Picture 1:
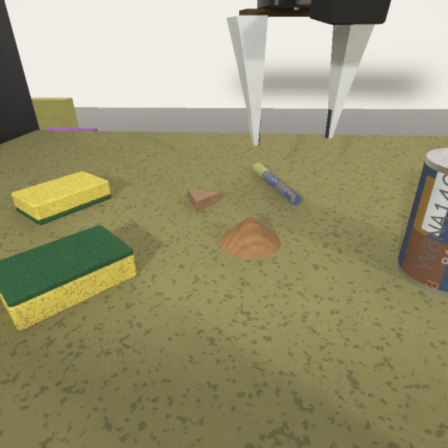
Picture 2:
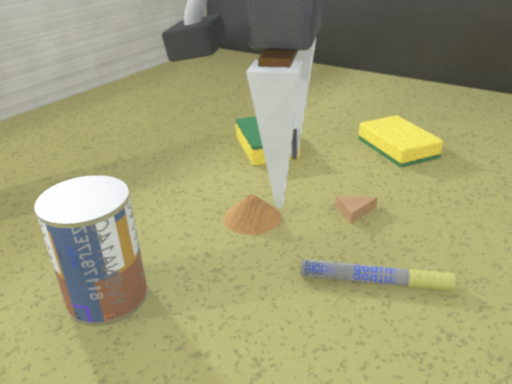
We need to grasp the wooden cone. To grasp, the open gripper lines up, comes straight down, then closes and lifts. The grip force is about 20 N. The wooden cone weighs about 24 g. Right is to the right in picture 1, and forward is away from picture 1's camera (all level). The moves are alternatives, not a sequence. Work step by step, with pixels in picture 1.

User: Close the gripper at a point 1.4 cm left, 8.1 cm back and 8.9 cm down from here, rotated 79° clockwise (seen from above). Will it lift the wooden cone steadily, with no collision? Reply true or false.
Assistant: Open fingertips: [265, 227] and [312, 264]
Their height above the table: 0.4 cm
Way in: clear.
The fingers overlap it by 0.3 cm from their tips.
They only catch its edge, so the first finger pushes it aside.
Answer: false

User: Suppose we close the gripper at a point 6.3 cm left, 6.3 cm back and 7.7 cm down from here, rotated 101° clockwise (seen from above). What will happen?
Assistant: Open fingertips: [235, 209] and [246, 246]
Their height above the table: 1.7 cm
Way in: clear.
The fingers overlap it by 0.9 cm from their tips.
They meet a corner or a slope.
That's too steep for friction to hold.
Answer: It slips out of the fingers as they lift.

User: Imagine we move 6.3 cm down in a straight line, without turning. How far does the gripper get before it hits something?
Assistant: Path of the gripper's tip: [293, 141] to [289, 191]
Height above the table: 9.3 cm to 3.1 cm
Nothing is in the way.
Answer: All the way
